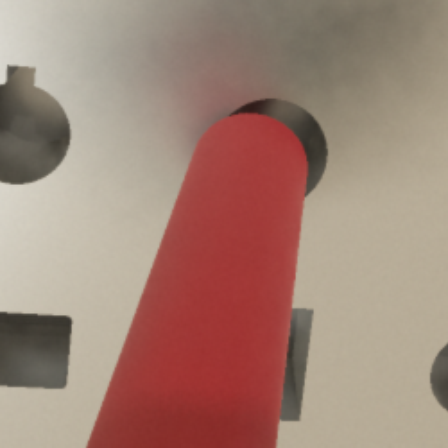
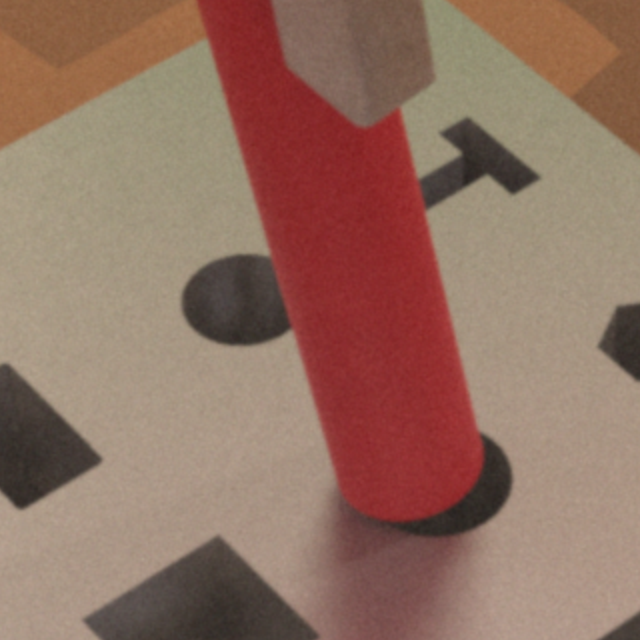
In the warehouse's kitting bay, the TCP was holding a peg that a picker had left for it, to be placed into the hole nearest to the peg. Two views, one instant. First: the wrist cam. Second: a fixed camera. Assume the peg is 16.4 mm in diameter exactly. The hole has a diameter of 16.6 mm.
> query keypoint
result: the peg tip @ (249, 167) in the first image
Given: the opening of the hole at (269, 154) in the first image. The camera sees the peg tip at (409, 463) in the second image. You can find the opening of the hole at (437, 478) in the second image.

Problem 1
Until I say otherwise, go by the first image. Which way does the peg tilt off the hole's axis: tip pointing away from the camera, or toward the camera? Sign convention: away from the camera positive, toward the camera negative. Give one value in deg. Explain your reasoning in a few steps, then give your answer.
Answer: If it were straight, the peg would be seen about 18° from end-on
It's seen about 24° from end-on
Its tail end leans 24 - 18 = 6° away from the camera, so its tip points toward the camera
=> -6
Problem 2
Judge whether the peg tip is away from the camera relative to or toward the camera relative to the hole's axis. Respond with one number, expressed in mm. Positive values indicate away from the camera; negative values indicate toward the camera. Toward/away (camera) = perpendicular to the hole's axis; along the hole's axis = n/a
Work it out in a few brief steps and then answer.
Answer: The first image: tip at (249, 167), hole at (269, 154)
The second image: tip at (409, 463), hole at (437, 478)
Let g be the gap along the axis, d the offset away from the first image's camera, and s the offset to the right in the first image
s ≈ -3.0 mm
In the first image it looks 1.4 mm out along the axis: 0.3 g + 0.95 d + 0.03 s = 1.4
In the second image it looks 1.8 mm out along the axis: 0.65 g - 0.58 d - 0.5 s = 1.8
Solving: g = 1.5 mm, d = 1.1 mm
=> +1.1
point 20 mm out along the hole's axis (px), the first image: (275, 202)
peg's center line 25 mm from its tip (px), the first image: (230, 251)
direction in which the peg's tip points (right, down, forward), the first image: [-0.02, -0.28, 0.96]
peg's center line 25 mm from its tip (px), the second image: (367, 307)
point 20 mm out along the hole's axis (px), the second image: (433, 355)
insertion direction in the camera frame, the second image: [0.02, 0.68, 0.73]
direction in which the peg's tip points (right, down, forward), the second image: [0.17, 0.68, 0.72]
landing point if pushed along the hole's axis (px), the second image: (409, 471)
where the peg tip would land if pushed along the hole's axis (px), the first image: (249, 164)
